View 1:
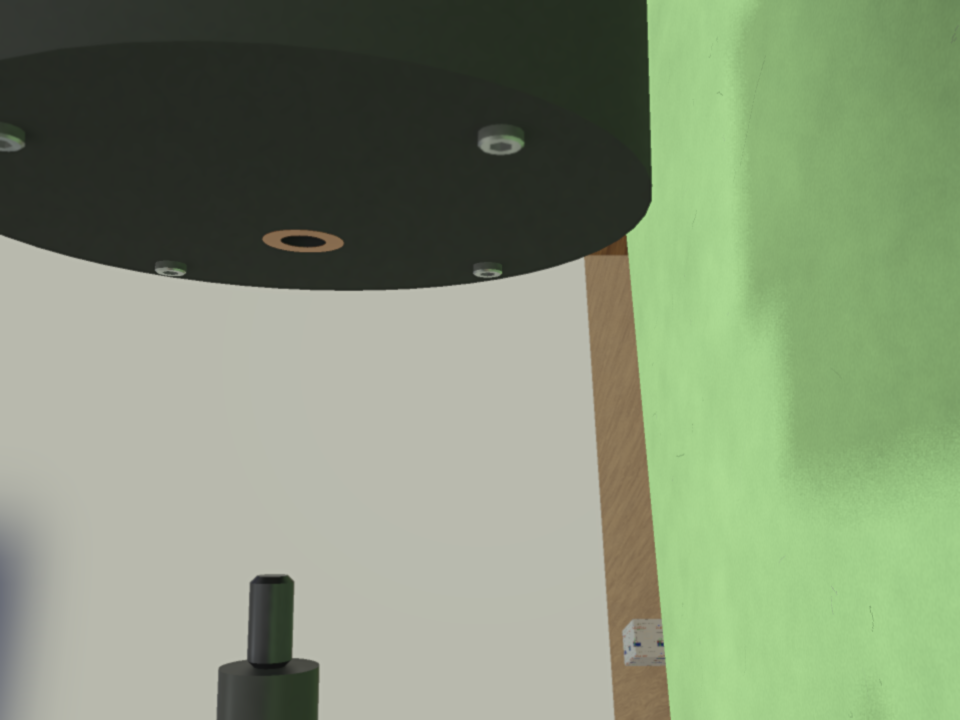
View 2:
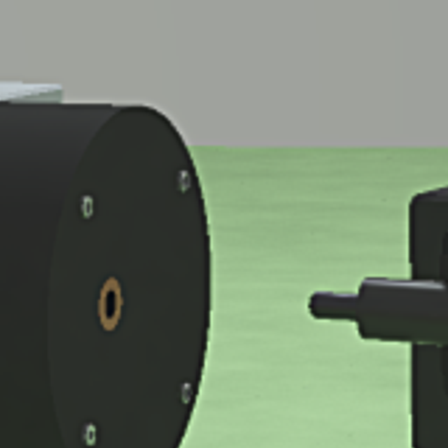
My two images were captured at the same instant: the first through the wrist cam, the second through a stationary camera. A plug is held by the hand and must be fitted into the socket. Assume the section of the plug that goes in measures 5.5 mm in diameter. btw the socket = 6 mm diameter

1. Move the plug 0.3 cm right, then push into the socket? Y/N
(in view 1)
Yes. It's already straight, so go ahead.
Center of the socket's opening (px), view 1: [303, 241]
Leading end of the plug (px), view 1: [272, 575]
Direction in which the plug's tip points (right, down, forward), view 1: [0.00, -0.99, 0.14]
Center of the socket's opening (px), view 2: [110, 304]
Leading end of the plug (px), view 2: [312, 304]
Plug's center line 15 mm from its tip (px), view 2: [386, 309]
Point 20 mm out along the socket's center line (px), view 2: [201, 310]
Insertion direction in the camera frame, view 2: [-0.85, -0.02, 0.52]
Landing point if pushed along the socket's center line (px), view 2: [110, 291]
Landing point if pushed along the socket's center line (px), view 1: [283, 240]
